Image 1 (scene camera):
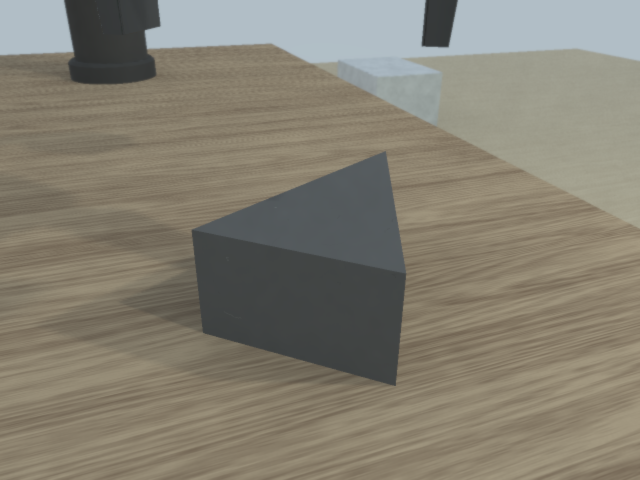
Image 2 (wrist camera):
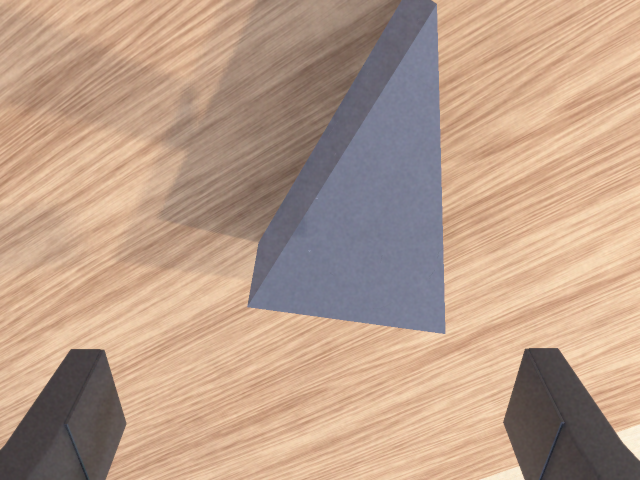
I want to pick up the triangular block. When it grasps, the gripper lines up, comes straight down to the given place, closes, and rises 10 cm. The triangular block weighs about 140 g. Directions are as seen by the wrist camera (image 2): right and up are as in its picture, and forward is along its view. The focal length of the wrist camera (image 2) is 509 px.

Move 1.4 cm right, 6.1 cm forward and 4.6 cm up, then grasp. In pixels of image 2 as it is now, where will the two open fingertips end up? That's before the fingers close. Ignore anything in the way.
(228, 203) and (486, 203)

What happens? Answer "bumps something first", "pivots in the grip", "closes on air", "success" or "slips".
success

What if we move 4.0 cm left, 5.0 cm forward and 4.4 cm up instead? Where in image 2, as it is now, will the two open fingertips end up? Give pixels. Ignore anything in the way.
(53, 206) and (330, 206)

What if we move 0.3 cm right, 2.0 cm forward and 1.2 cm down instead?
(156, 410) and (495, 409)

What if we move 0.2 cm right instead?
(123, 386) and (520, 385)
